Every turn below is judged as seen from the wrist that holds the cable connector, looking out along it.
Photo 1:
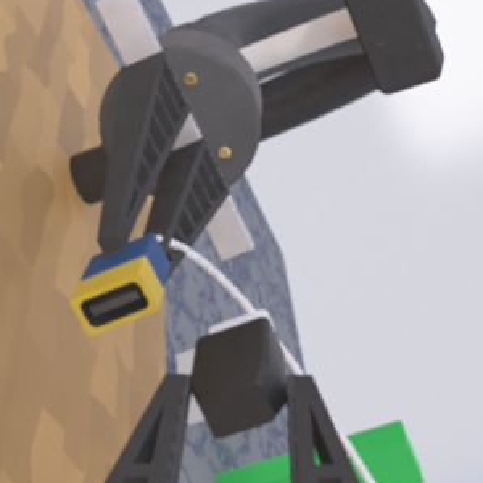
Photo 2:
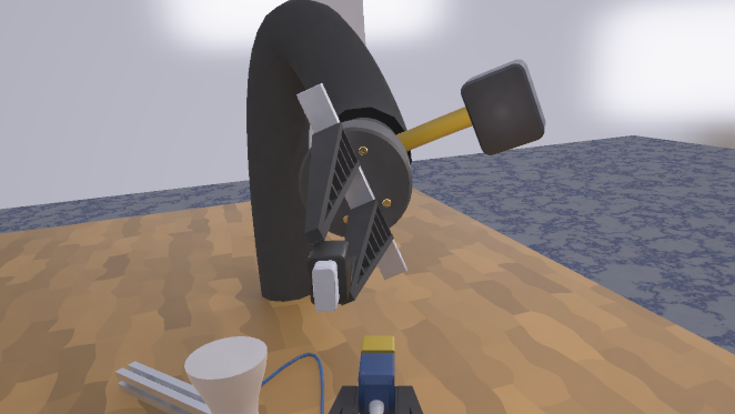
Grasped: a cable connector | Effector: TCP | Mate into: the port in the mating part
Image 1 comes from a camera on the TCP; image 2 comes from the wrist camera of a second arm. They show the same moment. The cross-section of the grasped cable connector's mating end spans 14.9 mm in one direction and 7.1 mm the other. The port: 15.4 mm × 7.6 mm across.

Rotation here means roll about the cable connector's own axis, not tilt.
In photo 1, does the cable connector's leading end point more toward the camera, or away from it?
Away

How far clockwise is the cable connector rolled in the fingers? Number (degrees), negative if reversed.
-21.4

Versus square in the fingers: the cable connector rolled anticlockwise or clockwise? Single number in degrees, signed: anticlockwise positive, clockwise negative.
21.4

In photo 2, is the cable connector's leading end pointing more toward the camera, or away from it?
Toward
